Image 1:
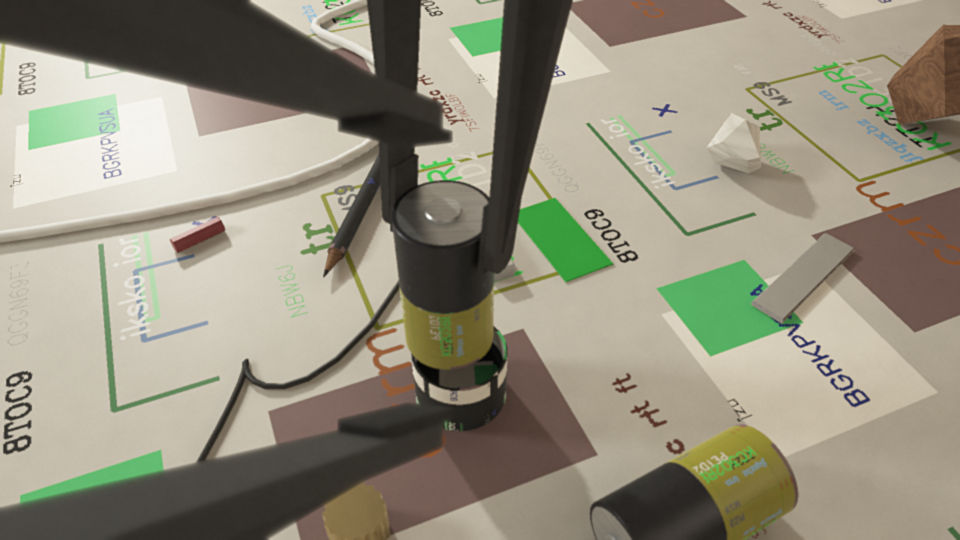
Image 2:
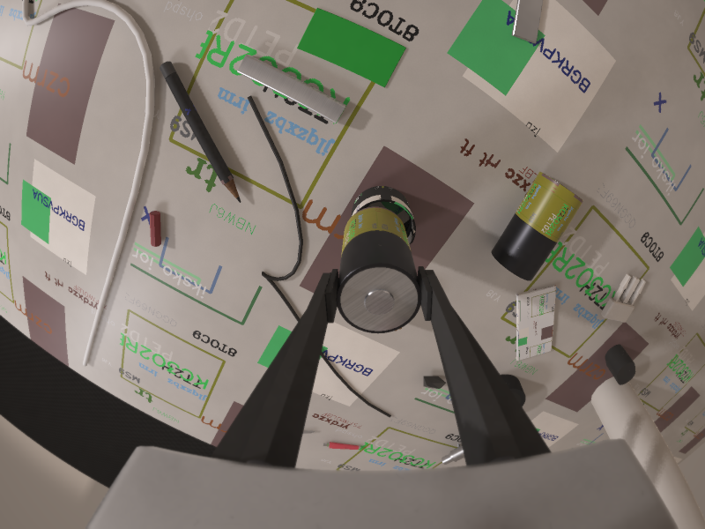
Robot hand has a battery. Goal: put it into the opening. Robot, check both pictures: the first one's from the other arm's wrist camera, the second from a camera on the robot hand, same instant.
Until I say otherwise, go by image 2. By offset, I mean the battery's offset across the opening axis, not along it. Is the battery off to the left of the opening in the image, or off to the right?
It's off to the left.

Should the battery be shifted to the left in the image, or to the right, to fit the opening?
It should be shifted to the right.

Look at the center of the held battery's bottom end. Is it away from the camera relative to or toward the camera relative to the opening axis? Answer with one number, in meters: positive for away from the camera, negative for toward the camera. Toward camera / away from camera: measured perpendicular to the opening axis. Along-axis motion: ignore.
-0.0006
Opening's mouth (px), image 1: (459, 351)
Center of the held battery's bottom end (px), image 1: (449, 334)
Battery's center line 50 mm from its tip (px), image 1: (444, 237)
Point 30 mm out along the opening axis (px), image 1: (457, 297)
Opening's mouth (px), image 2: (383, 230)
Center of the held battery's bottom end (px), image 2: (374, 235)
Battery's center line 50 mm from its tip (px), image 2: (378, 285)
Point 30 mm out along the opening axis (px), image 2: (385, 255)
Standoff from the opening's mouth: 0.0065 m
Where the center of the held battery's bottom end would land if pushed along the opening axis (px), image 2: (374, 230)
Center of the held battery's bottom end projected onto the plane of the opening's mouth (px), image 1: (450, 345)
